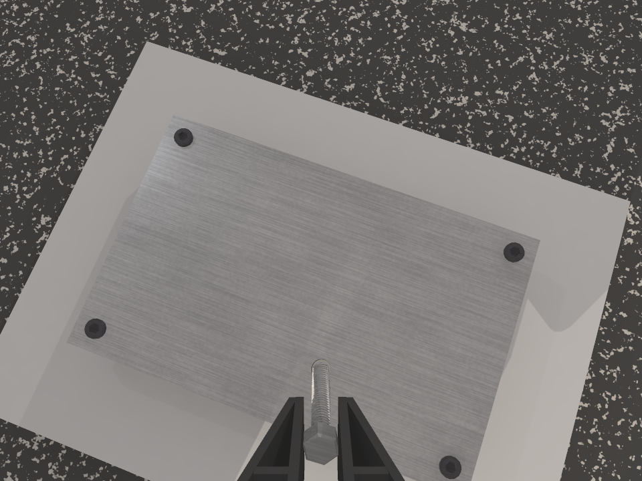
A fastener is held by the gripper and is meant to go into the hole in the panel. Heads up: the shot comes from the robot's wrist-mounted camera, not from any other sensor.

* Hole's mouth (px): (321, 369)
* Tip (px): (320, 369)
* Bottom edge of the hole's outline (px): (321, 379)
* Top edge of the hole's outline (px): (321, 359)
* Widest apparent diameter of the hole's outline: 20 px
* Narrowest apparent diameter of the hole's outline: 20 px
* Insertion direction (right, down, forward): [0.01, 0.23, 0.97]
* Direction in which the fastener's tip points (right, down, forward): [0.00, -0.30, 0.95]
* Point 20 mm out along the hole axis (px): (319, 369)
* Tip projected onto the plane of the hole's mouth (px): (321, 369)
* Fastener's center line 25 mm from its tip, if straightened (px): (319, 369)
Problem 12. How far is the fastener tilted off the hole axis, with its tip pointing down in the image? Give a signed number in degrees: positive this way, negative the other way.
-31
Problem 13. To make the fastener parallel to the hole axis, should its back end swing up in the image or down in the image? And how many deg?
Up, 31 degrees
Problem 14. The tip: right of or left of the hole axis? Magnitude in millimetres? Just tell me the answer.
0 mm
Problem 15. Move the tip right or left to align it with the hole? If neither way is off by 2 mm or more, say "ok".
ok
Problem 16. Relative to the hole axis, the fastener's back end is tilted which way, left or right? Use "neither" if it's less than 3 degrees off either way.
neither
